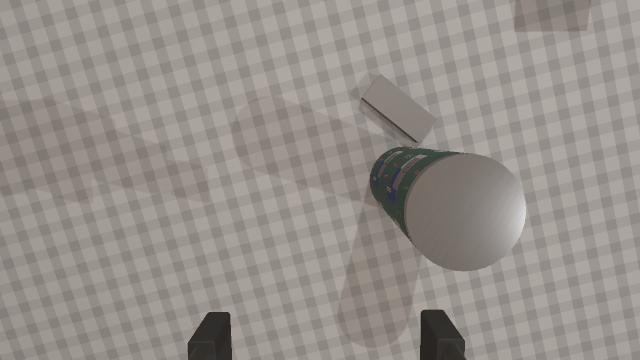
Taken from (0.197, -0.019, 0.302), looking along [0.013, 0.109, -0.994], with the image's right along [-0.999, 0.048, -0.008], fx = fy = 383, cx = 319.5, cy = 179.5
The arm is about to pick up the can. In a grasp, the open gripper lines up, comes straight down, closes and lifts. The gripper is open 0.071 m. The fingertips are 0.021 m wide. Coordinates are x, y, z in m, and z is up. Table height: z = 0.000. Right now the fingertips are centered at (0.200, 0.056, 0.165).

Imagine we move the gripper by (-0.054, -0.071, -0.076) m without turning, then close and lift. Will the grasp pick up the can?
No.

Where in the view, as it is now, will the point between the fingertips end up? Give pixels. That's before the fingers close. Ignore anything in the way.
(416, 142)

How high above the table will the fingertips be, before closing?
0.089 m

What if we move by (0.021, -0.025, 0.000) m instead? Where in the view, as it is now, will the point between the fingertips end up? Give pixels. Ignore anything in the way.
(266, 278)

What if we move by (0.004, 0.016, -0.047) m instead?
(318, 321)
